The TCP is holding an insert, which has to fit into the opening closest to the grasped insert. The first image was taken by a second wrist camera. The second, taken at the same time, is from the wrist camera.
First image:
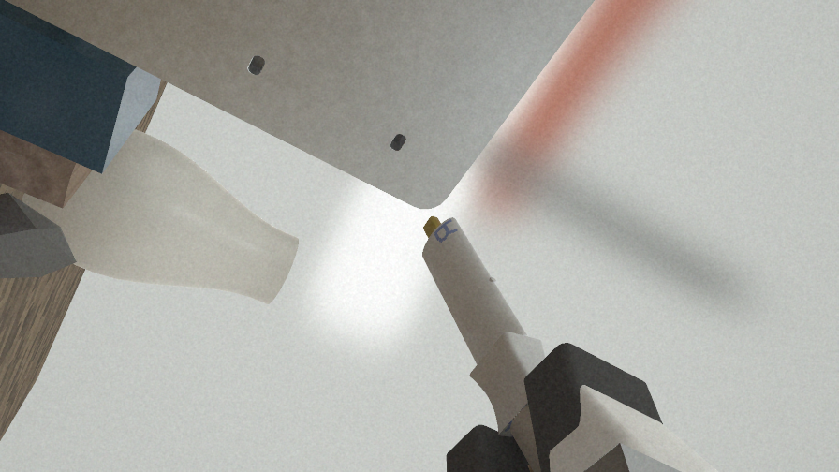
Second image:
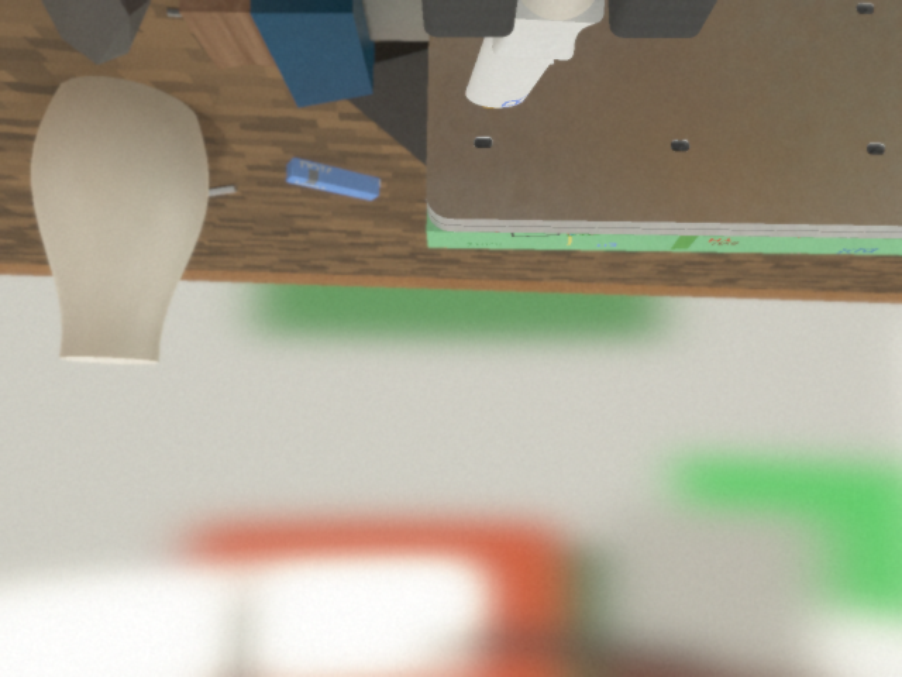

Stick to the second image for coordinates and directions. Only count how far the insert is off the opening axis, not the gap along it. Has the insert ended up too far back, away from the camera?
No
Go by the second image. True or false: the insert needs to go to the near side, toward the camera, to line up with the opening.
False
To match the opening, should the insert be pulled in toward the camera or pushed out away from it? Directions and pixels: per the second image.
Pushed out
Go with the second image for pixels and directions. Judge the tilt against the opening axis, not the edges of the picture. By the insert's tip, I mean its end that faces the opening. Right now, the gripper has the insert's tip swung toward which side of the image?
Left
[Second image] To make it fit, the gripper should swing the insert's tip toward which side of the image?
Right
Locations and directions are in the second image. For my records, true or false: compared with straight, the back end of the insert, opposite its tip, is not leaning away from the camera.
True
